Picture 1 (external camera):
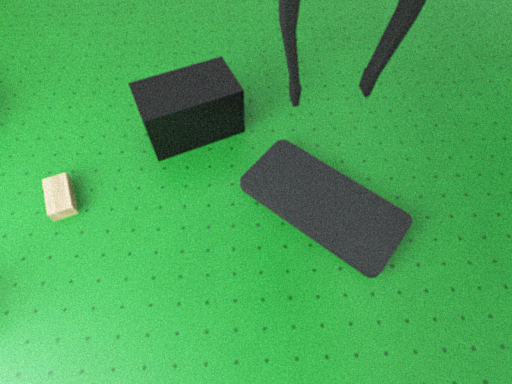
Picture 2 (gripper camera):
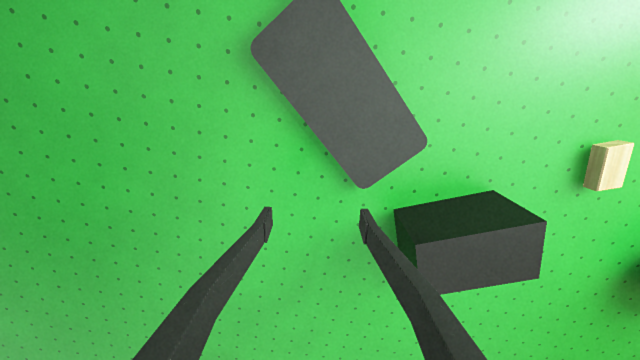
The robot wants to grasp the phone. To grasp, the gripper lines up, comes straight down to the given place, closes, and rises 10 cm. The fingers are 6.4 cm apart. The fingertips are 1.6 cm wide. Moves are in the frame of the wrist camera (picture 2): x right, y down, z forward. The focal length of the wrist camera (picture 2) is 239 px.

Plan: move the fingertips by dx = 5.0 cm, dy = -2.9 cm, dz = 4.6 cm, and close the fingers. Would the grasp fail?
Yes
